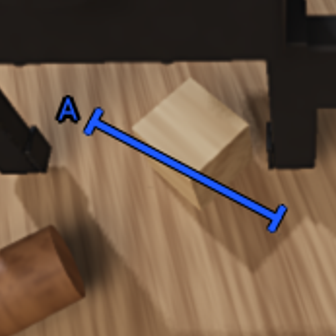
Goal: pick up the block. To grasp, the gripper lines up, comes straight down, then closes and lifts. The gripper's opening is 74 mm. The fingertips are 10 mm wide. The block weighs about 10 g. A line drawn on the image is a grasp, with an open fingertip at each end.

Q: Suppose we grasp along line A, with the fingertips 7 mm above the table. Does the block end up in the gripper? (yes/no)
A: yes
